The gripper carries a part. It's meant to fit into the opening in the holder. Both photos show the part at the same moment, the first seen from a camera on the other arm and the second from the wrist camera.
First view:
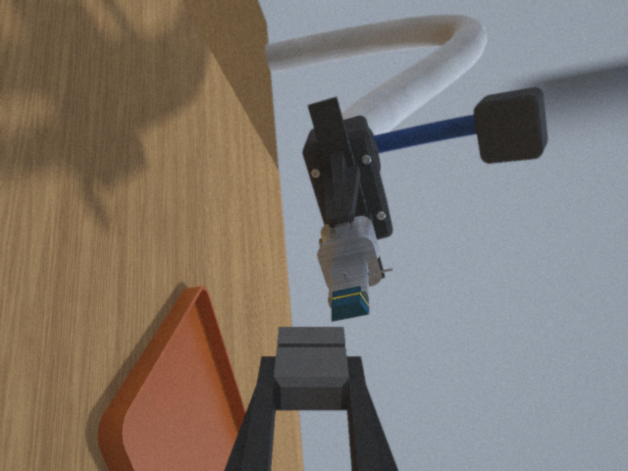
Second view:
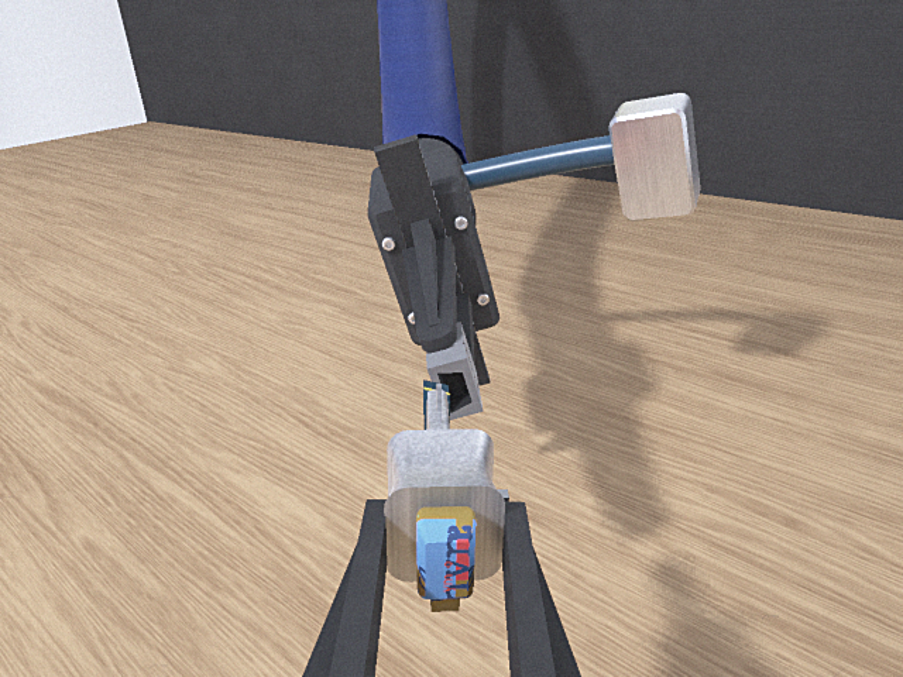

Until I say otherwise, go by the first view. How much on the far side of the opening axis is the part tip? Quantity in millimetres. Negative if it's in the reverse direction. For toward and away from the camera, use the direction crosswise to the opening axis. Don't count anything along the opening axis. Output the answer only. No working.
4.3
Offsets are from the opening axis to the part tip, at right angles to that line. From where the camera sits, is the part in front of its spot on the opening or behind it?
behind
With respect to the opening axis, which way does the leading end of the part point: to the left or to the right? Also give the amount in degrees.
5 degrees left
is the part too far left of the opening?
no
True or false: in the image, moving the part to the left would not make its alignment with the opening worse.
True
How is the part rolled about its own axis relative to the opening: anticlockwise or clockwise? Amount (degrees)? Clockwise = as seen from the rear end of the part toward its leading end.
17 degrees clockwise
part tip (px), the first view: (347, 311)
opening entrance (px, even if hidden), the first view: (311, 342)
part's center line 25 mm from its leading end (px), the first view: (349, 274)
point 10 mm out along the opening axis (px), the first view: (311, 323)
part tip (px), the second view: (435, 401)
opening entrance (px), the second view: (455, 390)
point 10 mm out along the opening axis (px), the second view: (458, 410)
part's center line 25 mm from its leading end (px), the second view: (439, 456)
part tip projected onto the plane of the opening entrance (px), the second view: (432, 358)
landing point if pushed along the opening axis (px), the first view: (352, 351)
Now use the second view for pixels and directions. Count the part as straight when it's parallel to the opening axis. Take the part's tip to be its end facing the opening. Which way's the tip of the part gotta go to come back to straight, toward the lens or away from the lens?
Toward
